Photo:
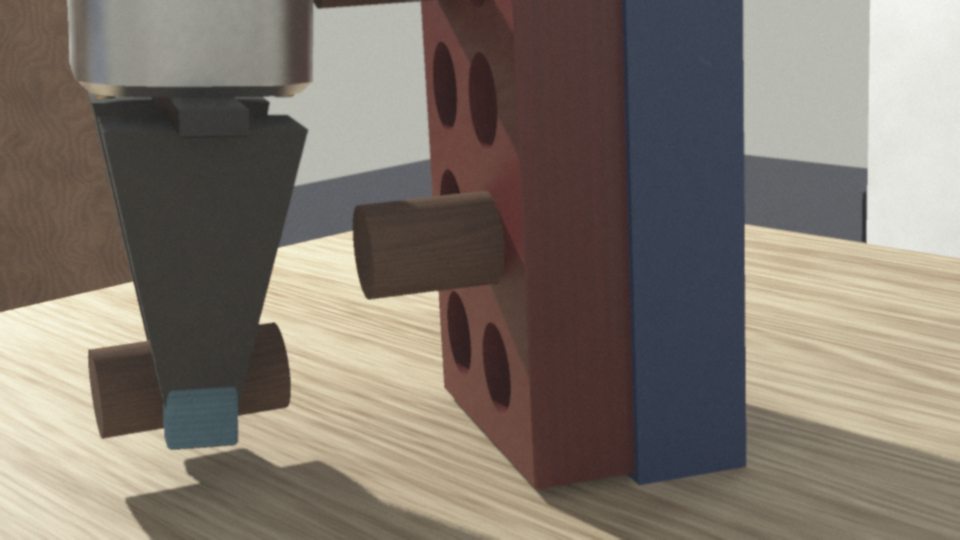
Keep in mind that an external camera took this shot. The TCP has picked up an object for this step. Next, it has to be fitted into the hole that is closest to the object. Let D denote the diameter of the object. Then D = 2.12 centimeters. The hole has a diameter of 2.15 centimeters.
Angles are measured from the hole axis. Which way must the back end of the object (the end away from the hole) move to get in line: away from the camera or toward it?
Away from the camera
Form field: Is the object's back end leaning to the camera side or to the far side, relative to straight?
The back end leans 4.7° to the camera side.
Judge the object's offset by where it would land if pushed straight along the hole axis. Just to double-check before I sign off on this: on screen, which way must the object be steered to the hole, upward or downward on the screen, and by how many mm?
Upward, 1.7 mm
